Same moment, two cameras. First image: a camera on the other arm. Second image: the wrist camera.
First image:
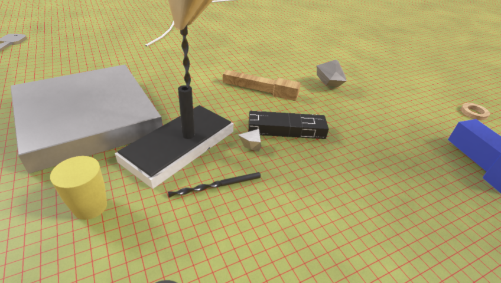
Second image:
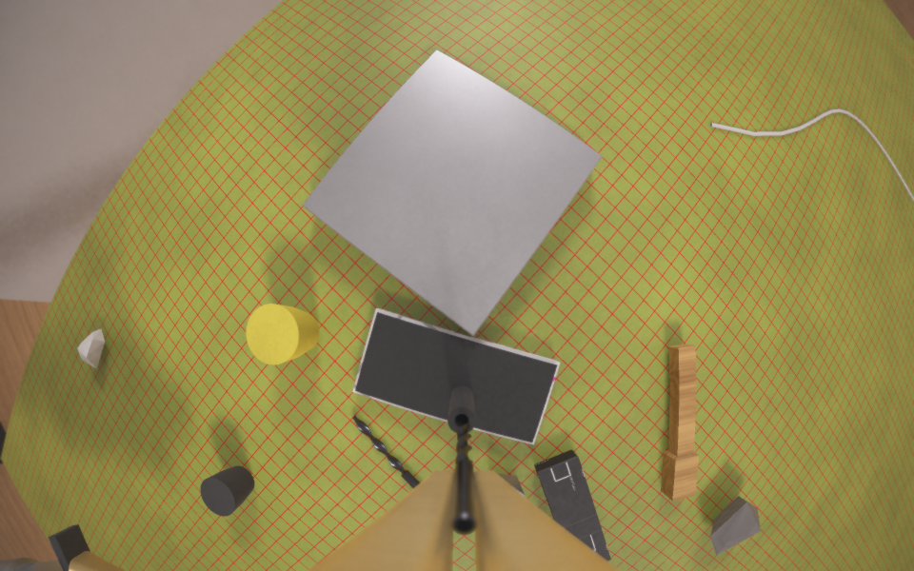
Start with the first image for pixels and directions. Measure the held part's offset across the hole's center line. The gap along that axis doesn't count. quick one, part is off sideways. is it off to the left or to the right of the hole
to the right
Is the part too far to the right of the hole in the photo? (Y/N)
Y
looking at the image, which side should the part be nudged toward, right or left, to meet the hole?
left
